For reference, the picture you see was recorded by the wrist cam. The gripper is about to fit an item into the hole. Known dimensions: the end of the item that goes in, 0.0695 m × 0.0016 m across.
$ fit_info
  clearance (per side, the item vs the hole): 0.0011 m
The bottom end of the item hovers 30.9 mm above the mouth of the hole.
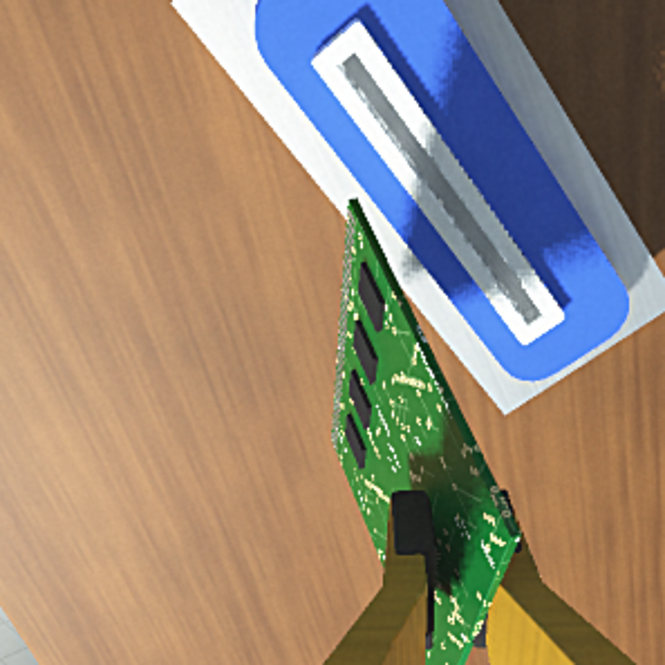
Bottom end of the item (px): (341, 336)

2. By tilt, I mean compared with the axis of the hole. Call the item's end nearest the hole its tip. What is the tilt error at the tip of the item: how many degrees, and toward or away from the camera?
25° toward the camera

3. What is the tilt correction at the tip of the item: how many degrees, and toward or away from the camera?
25° away from the camera

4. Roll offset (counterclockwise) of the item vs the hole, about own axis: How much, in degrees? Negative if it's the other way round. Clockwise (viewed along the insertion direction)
-37

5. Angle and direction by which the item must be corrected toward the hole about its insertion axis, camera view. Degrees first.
37° counterclockwise
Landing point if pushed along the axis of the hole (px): (333, 269)

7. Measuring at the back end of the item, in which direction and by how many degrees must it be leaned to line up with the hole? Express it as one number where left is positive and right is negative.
+10°

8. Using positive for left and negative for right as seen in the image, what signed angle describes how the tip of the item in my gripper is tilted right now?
10°
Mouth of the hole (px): (450, 202)
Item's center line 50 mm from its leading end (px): (435, 550)
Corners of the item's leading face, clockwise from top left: (347, 204), (356, 203), (337, 433), (331, 435)

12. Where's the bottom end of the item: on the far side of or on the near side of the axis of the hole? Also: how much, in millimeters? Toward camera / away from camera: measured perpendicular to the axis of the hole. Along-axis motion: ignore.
Far side, 7.8 mm
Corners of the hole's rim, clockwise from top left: (339, 65), (354, 52), (543, 315), (529, 325)
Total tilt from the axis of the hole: 27°
